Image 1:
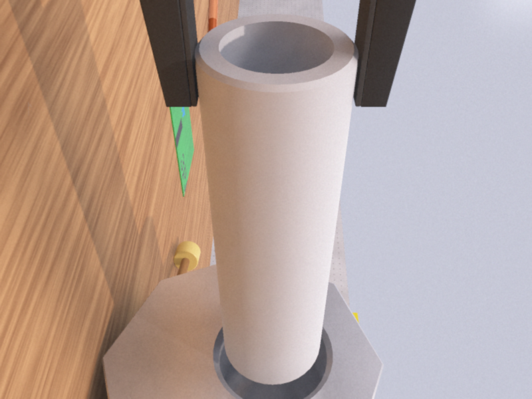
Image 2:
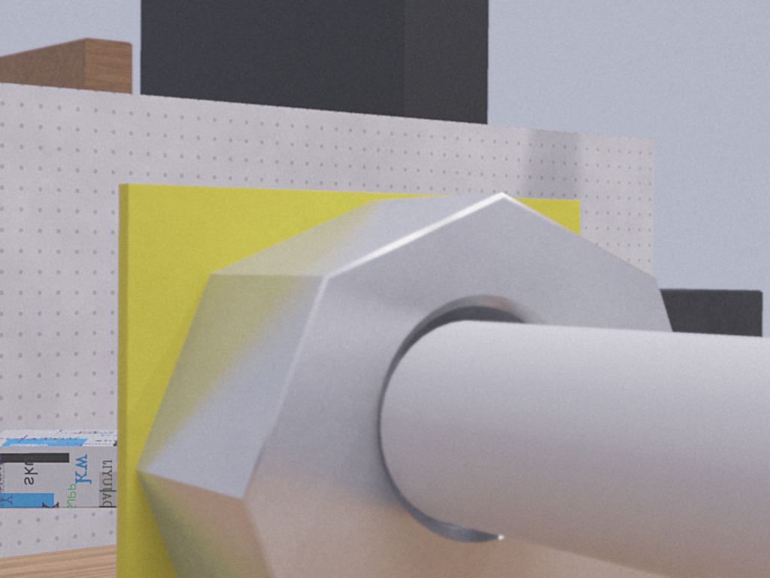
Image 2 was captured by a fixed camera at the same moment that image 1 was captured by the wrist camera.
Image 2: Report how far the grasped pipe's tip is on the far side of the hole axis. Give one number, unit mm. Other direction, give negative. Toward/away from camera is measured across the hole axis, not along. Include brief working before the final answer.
Image 2: tip at [467, 422], hole at [482, 418]
Image 1: tip at [272, 339], hole at [272, 351]
Let g be the gap along the axis, d the offset away from image 2's camera, and s the offset downward in image 2
s ≈ 1.0 mm
In image 2 it looks -2.7 mm out along the axis: 0.58 g + 0.81 d = -2.7
In image 1 it looks 4.3 mm out along the axis: 0.51 g - 0.85 d + 0.14 s = 4.3
Solving: g = 1.2 mm, d = -4.2 mm
Final answer: -4.2

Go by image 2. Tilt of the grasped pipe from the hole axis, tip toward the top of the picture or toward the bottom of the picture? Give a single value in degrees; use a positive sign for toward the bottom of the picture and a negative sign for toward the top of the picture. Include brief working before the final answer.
Tip at [467, 422]
50 mm back along its center line: [656, 450]
If it were straight, that would be at [656, 450]
The difference has a component of 0.0 px toward the bottom of the picture
At about 6.68 px/mm, that's 0.0 / 6.68 = 0.0 mm
Its back end leans asin(0.0 / 50) = 0° that way
Final answer: 0
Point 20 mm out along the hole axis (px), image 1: [273, 320]
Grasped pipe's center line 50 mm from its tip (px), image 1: [273, 250]
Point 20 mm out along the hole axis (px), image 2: [551, 428]
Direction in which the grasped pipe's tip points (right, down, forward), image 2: [-0.52, -0.01, 0.85]
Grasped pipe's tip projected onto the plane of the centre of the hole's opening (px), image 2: [463, 421]
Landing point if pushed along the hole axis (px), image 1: [272, 341]

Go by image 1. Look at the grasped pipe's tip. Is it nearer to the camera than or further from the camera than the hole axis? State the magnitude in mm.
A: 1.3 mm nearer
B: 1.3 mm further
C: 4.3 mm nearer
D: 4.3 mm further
D

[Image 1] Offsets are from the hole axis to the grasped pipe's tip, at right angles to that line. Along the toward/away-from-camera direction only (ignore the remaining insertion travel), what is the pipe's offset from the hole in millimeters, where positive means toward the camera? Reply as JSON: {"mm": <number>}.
{"mm": -4.3}
